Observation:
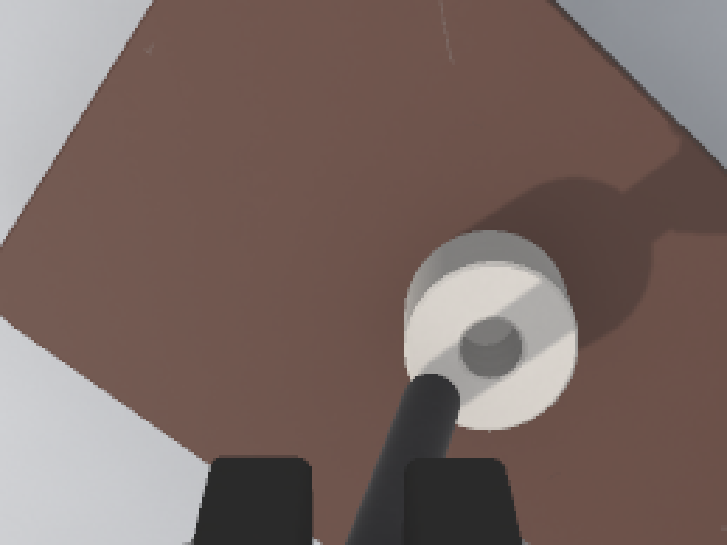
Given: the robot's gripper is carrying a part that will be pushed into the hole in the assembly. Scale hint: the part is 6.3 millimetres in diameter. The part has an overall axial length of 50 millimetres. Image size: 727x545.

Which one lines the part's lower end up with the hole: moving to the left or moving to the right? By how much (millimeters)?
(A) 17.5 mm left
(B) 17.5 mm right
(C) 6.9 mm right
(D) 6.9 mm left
C
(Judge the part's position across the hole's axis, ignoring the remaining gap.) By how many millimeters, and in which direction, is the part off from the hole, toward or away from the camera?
4.0 mm away from the camera
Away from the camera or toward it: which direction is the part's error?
Away from the camera.
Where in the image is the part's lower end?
(431, 401)
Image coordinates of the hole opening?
(491, 350)
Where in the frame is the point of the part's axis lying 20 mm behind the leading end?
(403, 485)
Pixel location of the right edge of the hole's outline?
(522, 347)
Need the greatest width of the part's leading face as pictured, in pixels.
58
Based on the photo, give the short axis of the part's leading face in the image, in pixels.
54
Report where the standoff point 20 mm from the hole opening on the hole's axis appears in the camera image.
(503, 427)
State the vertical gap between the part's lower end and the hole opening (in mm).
2.4
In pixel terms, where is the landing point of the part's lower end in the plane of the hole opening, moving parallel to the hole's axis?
(431, 392)
